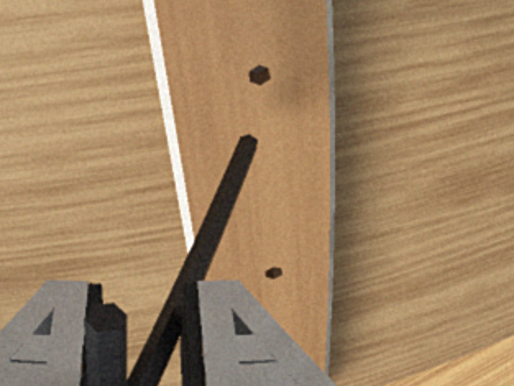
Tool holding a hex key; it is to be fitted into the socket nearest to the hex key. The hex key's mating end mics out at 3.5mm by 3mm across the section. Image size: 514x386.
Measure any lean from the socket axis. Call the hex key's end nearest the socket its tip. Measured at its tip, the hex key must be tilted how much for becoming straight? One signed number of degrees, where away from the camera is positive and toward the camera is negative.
-9°

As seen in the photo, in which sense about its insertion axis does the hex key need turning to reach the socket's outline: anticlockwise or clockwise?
anticlockwise

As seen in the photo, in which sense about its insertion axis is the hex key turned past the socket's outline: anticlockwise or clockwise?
clockwise

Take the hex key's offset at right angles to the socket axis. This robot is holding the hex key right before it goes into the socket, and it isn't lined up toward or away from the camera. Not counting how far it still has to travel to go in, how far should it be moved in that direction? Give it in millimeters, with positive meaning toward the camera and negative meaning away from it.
+7.3 mm

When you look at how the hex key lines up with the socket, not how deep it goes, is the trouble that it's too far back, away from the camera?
Yes

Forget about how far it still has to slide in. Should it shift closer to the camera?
Yes

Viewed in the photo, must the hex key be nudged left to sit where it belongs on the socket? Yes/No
No

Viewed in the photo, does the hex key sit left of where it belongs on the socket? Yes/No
Yes

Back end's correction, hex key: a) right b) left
a

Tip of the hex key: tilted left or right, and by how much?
Right by 18°

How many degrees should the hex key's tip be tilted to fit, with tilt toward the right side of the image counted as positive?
-18°
